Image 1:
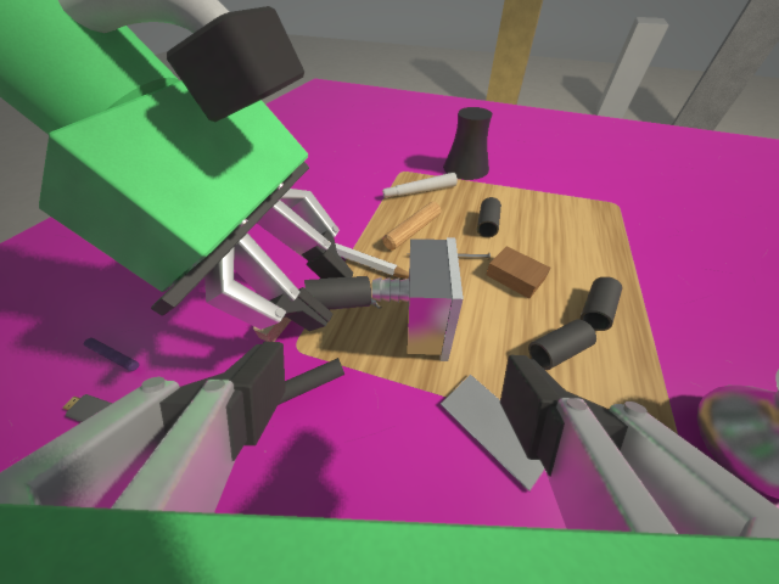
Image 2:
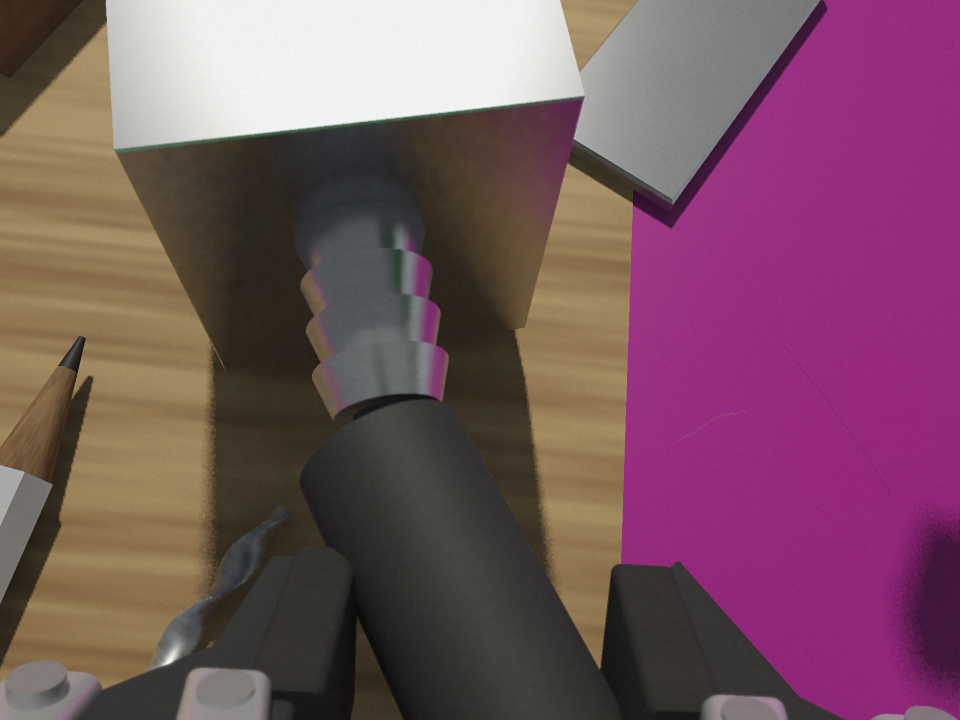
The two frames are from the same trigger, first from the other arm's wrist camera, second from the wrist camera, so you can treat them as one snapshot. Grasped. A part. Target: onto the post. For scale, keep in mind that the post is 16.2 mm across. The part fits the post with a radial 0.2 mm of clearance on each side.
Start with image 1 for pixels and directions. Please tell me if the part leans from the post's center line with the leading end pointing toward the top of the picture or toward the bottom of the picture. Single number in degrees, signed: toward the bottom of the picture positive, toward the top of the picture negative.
-6
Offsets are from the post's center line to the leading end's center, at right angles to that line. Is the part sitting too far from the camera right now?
Yes
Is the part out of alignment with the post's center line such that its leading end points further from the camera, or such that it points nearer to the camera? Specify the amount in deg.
18° further
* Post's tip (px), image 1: (372, 289)
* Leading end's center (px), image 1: (368, 291)
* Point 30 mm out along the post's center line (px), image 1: (326, 288)
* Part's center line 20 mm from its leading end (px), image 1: (337, 293)
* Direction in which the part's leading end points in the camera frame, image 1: [0.96, -0.07, 0.28]
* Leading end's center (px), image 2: (379, 451)
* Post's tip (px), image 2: (387, 413)
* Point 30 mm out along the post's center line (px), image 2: (429, 682)
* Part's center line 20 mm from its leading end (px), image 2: (454, 600)
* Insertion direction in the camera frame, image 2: [-0.18, -0.92, 0.36]
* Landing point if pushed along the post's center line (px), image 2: (375, 424)
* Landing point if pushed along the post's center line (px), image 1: (373, 291)
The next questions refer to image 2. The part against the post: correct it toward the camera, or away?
toward the camera
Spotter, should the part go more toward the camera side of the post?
Yes
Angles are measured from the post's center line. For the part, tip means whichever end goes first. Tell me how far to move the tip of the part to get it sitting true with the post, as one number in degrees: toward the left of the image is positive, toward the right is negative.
-16°
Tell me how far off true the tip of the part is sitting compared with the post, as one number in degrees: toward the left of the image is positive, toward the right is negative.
16°
